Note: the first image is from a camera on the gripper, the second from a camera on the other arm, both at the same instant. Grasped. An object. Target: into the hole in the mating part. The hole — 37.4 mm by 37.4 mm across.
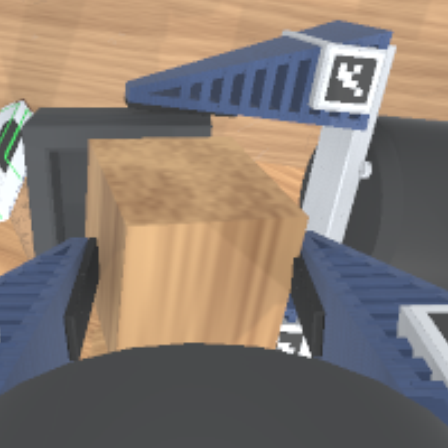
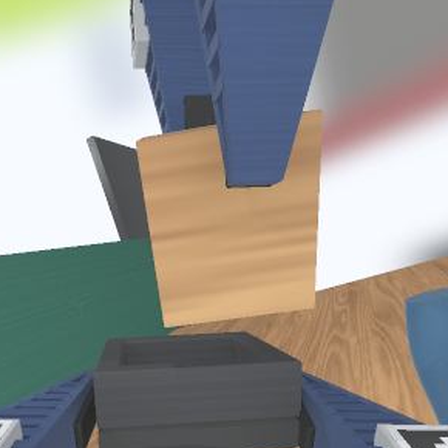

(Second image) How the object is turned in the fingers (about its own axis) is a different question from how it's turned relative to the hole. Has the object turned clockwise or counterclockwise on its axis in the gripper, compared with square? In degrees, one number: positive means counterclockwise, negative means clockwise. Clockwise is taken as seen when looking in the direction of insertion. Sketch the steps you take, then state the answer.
Across its leading end, its midline runs from (164, 300) to (293, 282)
Square in the fingers, that would run from (164, 304) to (289, 279)
So it's rolled about 9° clockwise
So: -9
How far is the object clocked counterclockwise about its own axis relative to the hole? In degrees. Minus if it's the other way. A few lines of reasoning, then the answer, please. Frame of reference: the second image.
Across its leading end, its midline runs from (164, 300) to (293, 282)
Matched to the hole, that would run from (164, 302) to (291, 280)
So it's rolled about 5° clockwise
So: -5
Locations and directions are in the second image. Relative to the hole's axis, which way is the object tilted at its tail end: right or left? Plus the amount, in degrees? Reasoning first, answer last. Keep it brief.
Leading end at (227, 291)
30 mm back along its center line: (219, 171)
If it were straight, that would be at (226, 173)
The difference has a component of 8.8 px left
At about 4.14 px/mm, that's 8.8 / 4.14 = 2.1 mm
Its tail end leans asin(2.1 / 30) = 4° that way, so its leading end points right
So: Left, 4°
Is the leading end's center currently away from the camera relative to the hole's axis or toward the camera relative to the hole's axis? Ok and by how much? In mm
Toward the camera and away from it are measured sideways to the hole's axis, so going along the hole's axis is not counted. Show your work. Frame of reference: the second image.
The second image: leading end at (227, 291), hole at (185, 347)
The first image: leading end at (155, 203), hole at (118, 215)
Let g be the gap along the axis, d the offset away from the second image's camera, and s the offset to the right in the second image
s ≈ 12.3 mm
In the second image it looks 14.8 mm out along the axis: 0.98 g + 0.19 d - 0.01 s = 14.8
In the first image it looks 8.2 mm across the axis (right is positive): -1.0 d - 0.08 s = 8.2
Solving: g = 17.0 mm, d = -9.2 mm
So: Toward, 9.2 mm
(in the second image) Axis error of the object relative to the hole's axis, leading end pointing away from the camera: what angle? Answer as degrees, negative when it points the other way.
+18
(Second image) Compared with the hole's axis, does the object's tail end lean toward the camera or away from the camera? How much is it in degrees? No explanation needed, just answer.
Toward, 18°
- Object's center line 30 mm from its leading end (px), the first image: (192, 271)
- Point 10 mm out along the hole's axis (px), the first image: (115, 229)
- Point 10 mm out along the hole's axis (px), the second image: (184, 314)
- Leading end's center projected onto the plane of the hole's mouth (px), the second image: (228, 352)
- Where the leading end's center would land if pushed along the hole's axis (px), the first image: (157, 180)
